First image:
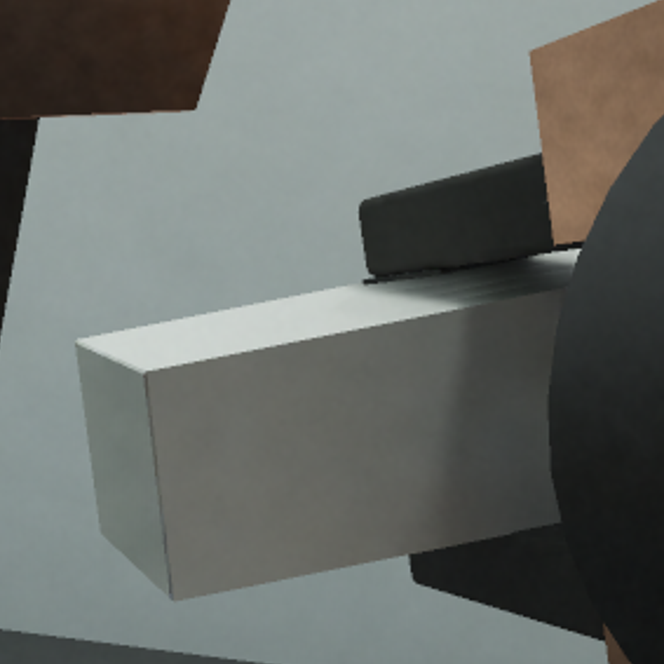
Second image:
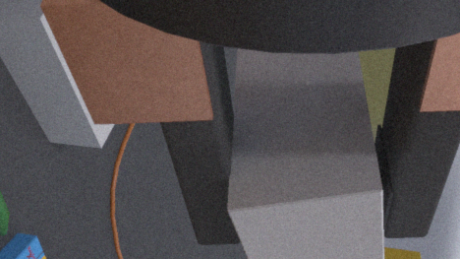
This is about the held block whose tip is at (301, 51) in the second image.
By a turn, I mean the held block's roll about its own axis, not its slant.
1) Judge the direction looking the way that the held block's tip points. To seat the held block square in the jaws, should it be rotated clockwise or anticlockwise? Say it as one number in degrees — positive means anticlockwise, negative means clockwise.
-8

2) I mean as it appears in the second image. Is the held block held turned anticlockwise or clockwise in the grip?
anticlockwise

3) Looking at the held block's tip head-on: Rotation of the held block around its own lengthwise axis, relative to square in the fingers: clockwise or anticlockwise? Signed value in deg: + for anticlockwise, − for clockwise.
-8

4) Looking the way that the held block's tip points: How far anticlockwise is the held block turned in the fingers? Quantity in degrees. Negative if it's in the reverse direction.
8
